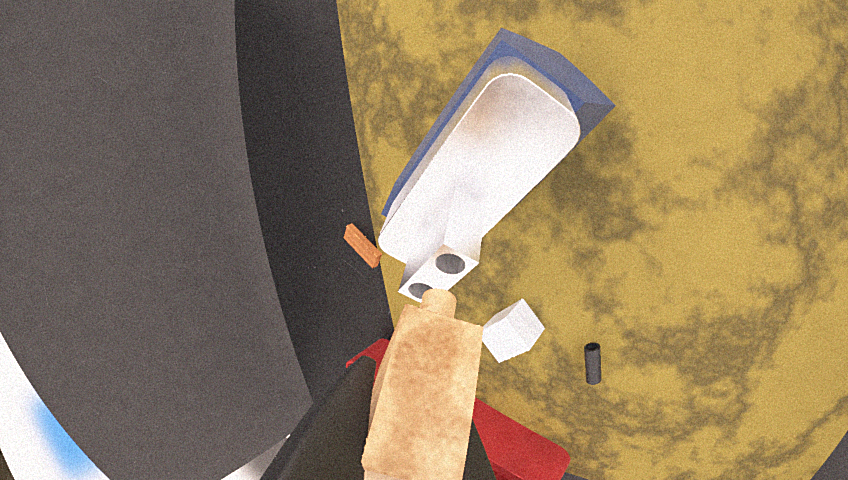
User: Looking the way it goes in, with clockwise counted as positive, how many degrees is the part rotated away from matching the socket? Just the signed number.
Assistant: -14
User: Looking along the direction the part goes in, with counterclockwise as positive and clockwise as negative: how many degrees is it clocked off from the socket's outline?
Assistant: 14°
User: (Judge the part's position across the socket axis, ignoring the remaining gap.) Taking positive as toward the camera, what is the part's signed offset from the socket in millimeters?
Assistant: +2.4 mm
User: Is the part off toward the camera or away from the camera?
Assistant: toward the camera
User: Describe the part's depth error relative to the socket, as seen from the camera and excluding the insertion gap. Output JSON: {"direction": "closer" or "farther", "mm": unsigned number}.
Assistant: {"direction": "closer", "mm": 2.4}
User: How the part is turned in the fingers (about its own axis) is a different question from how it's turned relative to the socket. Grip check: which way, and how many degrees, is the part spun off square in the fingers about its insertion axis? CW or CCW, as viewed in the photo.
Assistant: CCW 25°
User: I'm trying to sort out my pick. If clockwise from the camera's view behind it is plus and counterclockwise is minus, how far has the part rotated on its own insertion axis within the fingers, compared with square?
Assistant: -25°
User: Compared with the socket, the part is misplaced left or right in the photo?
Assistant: Right
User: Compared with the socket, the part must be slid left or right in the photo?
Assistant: Left
